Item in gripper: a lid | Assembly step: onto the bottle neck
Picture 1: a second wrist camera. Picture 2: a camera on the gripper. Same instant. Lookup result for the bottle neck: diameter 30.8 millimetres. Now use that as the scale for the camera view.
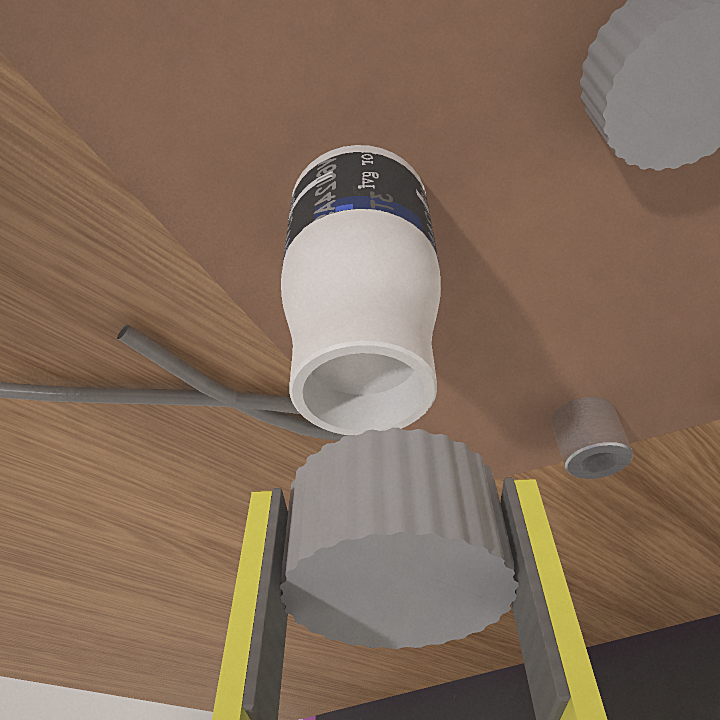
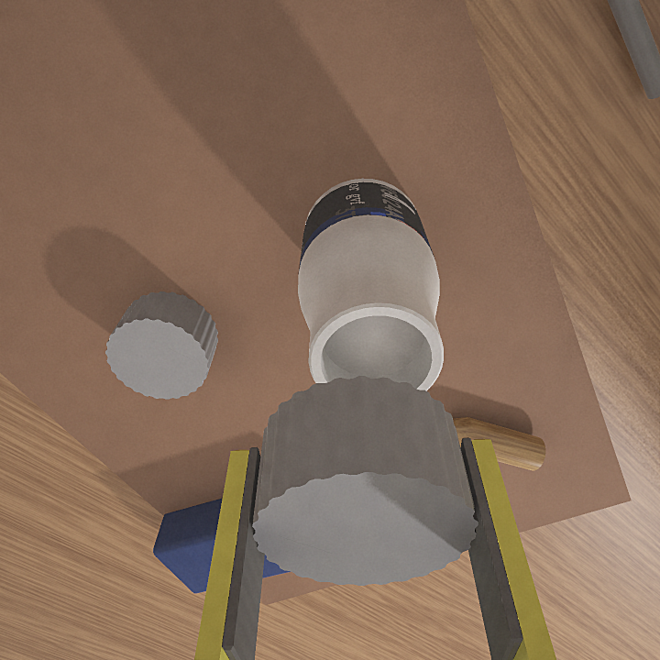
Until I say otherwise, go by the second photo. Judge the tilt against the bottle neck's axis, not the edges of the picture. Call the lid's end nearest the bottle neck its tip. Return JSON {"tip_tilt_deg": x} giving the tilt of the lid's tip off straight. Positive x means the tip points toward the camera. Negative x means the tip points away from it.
{"tip_tilt_deg": 7}
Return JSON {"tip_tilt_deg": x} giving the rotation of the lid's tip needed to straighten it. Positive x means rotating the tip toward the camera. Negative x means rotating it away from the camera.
{"tip_tilt_deg": -7}
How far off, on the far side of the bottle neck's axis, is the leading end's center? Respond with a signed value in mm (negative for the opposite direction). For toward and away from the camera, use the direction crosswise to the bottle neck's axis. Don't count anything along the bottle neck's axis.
0.2
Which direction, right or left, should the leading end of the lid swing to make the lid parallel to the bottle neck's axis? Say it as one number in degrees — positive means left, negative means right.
0
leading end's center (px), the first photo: [392, 496]
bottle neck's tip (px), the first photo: [363, 394]
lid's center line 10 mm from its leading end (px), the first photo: [395, 548]
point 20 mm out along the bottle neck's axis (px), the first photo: [365, 479]
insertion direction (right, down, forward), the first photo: [-0.01, -0.73, 0.68]
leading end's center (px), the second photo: [359, 443]
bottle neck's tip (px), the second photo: [376, 362]
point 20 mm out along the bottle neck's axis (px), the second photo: [382, 425]
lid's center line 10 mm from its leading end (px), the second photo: [361, 490]
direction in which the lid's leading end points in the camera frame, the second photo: [0.00, -0.65, 0.76]
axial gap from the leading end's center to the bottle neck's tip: 24.0 mm
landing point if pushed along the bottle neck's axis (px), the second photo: [355, 364]
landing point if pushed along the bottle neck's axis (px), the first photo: [386, 392]
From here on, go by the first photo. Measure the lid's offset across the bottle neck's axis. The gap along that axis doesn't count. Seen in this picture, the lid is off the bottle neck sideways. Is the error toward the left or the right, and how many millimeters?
Toward the right, 4.8 mm
